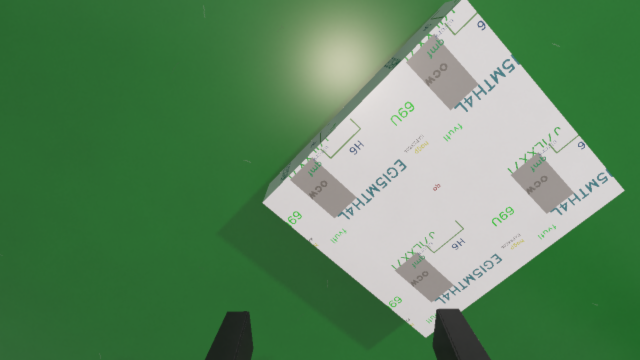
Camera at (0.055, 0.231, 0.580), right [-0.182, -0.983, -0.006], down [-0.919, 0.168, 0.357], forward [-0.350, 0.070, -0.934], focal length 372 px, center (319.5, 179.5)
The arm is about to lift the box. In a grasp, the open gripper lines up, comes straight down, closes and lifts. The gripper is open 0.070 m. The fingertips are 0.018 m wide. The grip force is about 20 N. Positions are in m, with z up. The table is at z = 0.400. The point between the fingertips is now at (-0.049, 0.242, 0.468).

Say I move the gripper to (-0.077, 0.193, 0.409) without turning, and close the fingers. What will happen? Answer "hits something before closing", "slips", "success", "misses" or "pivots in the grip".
hits something before closing

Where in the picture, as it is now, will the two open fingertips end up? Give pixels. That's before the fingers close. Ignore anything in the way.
(369, 279) and (497, 277)

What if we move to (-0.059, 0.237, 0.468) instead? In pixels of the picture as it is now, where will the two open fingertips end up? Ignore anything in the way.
(272, 349) and (450, 346)

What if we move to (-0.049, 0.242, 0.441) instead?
(262, 286) and (417, 284)
